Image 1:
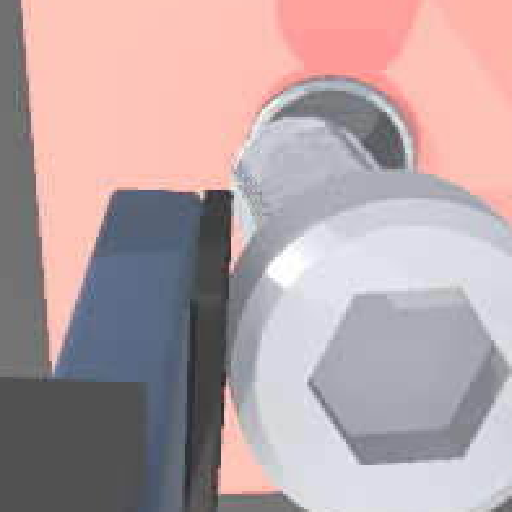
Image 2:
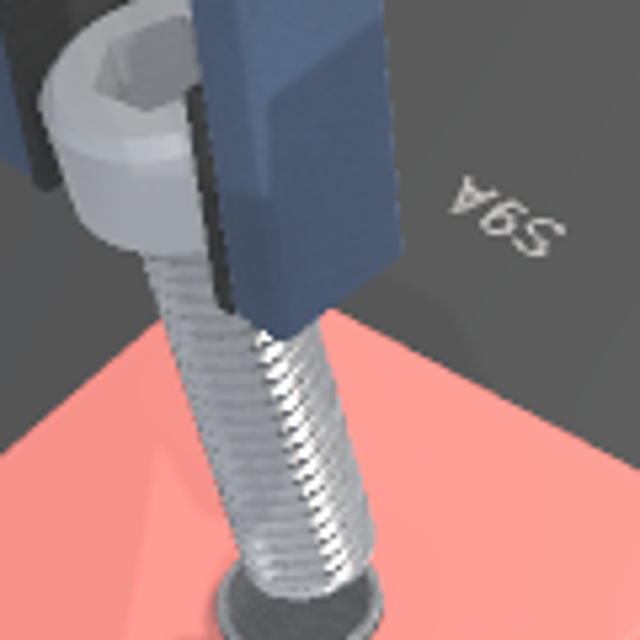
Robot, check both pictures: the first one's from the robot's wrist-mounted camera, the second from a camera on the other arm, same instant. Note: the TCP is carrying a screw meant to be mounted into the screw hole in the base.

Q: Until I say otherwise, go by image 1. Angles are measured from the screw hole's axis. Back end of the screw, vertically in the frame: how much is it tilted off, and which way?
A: 3.8°, up
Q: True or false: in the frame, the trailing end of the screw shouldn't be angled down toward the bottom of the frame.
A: False
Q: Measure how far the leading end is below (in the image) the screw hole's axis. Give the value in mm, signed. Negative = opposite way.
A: 0
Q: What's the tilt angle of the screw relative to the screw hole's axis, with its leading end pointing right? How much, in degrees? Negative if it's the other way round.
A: -5.1
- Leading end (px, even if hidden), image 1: (300, 186)
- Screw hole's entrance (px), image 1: (330, 165)
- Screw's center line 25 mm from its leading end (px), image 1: (329, 236)
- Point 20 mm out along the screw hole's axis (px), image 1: (336, 211)
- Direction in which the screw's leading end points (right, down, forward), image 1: [-0.06, -0.23, 0.97]
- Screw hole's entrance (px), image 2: (298, 596)
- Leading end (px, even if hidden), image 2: (309, 549)
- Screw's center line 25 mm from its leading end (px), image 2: (264, 397)
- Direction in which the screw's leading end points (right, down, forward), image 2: [0.21, 0.68, 0.70]
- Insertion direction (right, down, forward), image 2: [0.10, 0.68, 0.73]
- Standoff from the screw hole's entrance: 12 mm
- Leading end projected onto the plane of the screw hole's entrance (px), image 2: (318, 613)
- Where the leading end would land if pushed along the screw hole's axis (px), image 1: (299, 161)
